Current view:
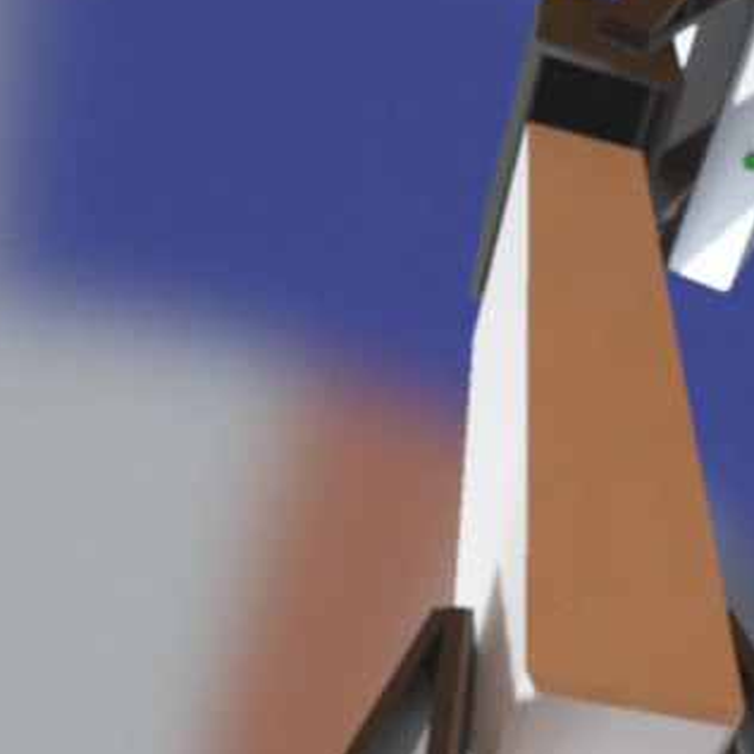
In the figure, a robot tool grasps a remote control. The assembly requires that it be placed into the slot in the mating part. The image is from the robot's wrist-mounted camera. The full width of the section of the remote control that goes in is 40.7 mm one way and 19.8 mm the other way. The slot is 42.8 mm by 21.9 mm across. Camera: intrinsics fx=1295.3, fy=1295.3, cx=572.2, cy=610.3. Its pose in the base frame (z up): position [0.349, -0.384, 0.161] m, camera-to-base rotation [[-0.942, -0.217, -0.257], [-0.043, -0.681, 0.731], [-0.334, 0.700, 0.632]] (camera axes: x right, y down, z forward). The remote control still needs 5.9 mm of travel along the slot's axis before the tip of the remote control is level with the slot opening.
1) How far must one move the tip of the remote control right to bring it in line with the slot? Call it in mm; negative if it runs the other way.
2.8

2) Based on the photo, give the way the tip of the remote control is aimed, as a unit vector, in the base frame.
[-0.04, 1.00, 0.05]

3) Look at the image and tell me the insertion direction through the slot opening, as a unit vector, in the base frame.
[-0.09, 0.99, 0.09]

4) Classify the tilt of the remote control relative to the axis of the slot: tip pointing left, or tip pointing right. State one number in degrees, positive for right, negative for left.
-2.1

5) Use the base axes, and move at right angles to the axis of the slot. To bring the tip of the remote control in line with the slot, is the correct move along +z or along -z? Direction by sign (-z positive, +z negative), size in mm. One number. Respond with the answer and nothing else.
7.7

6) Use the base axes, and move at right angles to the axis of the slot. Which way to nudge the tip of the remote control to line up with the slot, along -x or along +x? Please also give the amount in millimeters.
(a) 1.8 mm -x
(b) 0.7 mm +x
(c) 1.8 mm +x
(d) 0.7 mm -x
d

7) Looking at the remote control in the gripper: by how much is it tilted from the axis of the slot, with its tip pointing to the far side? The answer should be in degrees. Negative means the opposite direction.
-3.0

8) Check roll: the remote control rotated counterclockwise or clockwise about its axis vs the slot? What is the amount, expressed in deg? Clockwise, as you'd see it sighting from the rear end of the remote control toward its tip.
Counterclockwise, 1.1°

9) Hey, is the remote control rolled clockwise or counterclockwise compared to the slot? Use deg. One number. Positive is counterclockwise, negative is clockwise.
1.1

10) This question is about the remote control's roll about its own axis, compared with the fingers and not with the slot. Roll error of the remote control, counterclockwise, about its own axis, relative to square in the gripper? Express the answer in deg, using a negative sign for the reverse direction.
-15.2

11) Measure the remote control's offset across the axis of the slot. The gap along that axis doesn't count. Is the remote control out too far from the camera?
Yes
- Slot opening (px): [572, 195]
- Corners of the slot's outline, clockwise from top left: [545, 54], [669, 93], [596, 320], [483, 289]
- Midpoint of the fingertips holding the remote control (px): [581, 639]
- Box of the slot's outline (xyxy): [483, 54, 669, 320]
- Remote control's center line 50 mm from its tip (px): [558, 389]
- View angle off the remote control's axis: 23.7°
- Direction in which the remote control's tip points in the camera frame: [-0.03, -0.64, 0.77]
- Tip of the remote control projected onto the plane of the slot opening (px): [554, 234]
